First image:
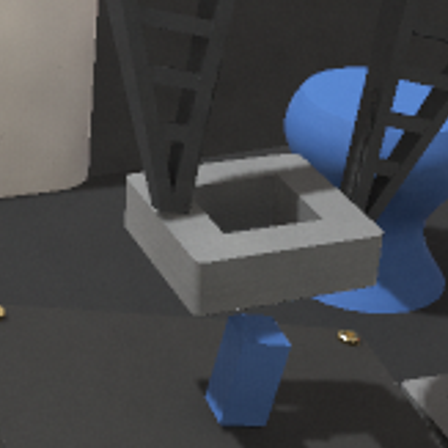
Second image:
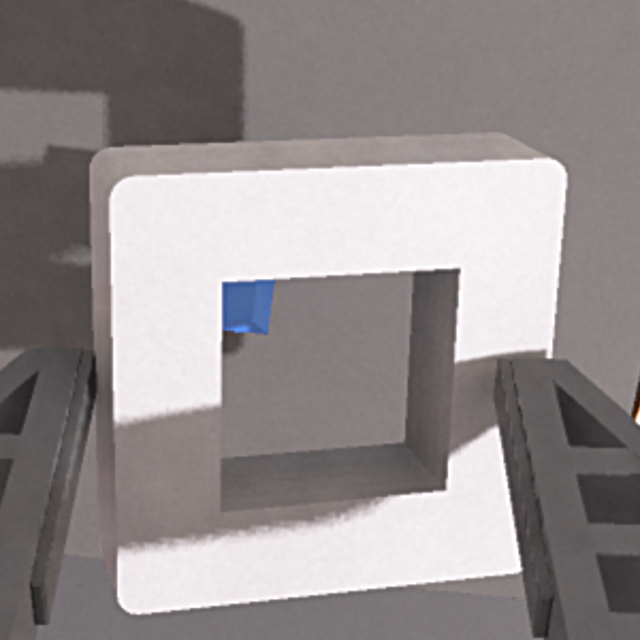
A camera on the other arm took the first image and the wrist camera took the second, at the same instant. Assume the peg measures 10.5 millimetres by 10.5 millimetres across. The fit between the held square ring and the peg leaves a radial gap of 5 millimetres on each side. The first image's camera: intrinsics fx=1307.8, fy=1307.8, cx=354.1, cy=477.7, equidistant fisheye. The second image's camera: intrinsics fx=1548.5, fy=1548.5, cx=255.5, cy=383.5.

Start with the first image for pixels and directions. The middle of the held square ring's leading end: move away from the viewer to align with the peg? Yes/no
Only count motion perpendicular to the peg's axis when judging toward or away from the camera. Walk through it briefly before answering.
The first image: leading end at (247, 254), peg at (262, 323)
The second image: leading end at (303, 347), peg at (223, 285)
Let g be the gap along the axis, d the offset away from the first image's camera, and s the offset to the right in the first image
s ≈ -6.8 mm
In the first image it looks 12.1 mm out along the axis: 0.9 g + 0.44 d + 0.01 s = 12.1
In the second image it looks 6.1 mm out along the axis: 0.28 g + 0.78 d - 0.56 s = 6.1
Solving: g = 14.7 mm, d = -2.3 mm
=> yes

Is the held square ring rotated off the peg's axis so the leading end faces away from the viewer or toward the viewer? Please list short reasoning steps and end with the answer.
If it were straight, the held square ring would be seen about 67° from end-on
It's seen about 61° from end-on
Its tail end leans 67 - 61 = 6° toward the viewer, so its leading end points away from the viewer
=> away

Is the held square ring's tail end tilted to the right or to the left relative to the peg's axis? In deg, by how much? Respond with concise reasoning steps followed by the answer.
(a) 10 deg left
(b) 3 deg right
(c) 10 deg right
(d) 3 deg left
Leading end at (247, 254)
10 mm back along its center line: (251, 209)
If it were straight, that would be at (261, 209)
The difference has a component of 9.4 px to the left
At about 5.16 px/mm, that's 9.4 / 5.16 = 1.8 mm
Its tail end leans asin(1.8 / 10) = 10° that way, so its leading end points to the right
=> a
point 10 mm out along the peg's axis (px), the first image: (275, 280)
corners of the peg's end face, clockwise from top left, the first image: (242, 313), (271, 316), (282, 332), (252, 330)
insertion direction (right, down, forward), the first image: [-0.30, 0.80, 0.52]
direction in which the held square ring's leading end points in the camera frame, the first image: [-0.11, 0.78, 0.61]
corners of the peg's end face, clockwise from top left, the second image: (193, 249), (260, 257), (252, 320), (186, 313)
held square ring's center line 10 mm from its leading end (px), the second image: (334, 385)
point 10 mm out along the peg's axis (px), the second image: (224, 315)
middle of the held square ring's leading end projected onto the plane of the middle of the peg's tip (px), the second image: (293, 300)
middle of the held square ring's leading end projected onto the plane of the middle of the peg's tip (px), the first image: (228, 318)

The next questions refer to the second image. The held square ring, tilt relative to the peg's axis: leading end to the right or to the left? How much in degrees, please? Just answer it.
left, 12 deg

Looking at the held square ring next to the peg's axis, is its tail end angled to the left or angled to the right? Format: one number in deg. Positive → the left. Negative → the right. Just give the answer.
-12

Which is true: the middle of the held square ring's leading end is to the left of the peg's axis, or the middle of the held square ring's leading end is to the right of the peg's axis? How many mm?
right, 6.8 mm
